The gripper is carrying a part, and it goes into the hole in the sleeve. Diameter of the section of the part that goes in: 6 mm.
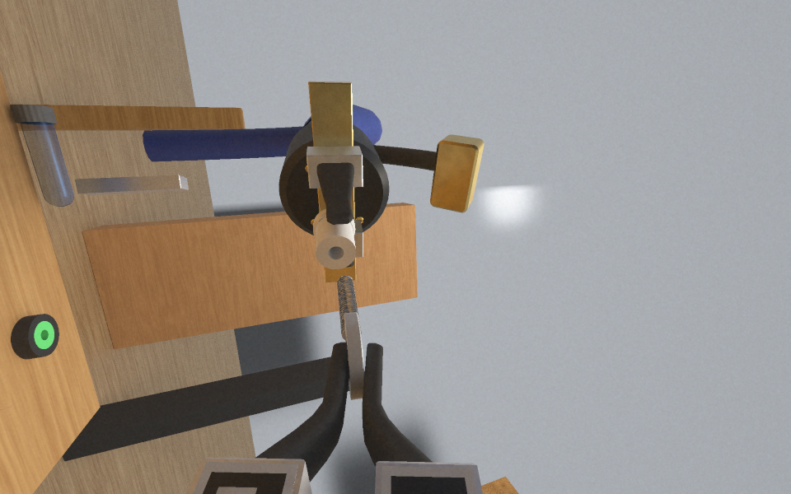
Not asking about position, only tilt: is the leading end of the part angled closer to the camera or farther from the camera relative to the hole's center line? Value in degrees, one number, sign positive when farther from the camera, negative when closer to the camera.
2
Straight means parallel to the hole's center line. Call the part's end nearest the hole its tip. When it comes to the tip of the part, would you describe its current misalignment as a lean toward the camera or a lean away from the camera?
Away
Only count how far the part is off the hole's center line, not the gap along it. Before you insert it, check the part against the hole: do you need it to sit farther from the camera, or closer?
Farther
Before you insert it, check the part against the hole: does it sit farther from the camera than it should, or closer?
Closer
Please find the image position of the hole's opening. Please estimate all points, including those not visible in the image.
(336, 253)
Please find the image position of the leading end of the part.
(345, 281)
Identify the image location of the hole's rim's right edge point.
(343, 252)
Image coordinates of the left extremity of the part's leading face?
(337, 282)
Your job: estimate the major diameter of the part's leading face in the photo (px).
16
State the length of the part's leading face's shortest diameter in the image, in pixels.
13
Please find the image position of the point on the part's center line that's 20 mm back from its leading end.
(349, 318)
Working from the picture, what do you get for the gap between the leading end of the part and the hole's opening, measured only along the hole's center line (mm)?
25.2
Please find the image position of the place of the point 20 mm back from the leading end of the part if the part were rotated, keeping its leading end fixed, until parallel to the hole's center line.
(349, 320)
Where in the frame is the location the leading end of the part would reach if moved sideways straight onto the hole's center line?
(338, 289)
